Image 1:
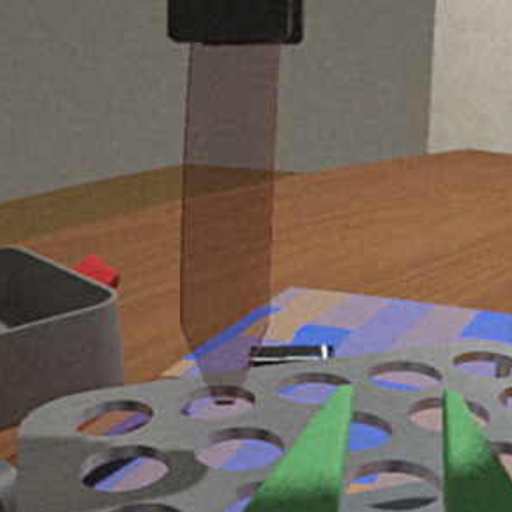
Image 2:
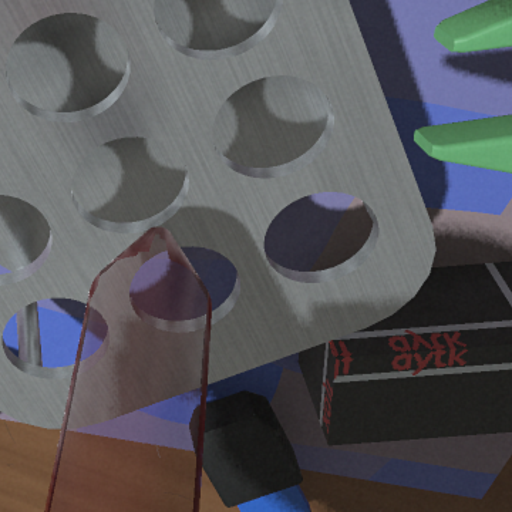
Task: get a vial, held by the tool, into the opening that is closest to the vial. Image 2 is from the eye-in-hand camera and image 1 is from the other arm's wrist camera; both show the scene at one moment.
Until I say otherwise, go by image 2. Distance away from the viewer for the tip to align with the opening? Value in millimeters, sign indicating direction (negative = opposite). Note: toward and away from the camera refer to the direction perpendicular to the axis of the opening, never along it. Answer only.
-2.6
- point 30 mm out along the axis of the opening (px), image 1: [232, 320]
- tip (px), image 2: [158, 238]
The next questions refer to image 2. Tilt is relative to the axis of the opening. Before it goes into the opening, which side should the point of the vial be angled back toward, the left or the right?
It should be angled back toward the left.
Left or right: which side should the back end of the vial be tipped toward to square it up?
Right
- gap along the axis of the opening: 12.5 mm
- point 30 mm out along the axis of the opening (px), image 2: [154, 298]
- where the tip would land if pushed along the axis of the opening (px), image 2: [148, 194]
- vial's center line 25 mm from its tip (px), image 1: [225, 285]
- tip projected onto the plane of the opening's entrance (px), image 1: [228, 454]
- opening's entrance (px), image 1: [239, 447]
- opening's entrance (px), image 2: [129, 186]
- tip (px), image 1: [224, 402]
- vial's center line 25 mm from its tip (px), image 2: [145, 339]
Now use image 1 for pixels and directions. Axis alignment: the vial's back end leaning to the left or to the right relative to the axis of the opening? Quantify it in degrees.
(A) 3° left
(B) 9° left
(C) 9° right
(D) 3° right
D
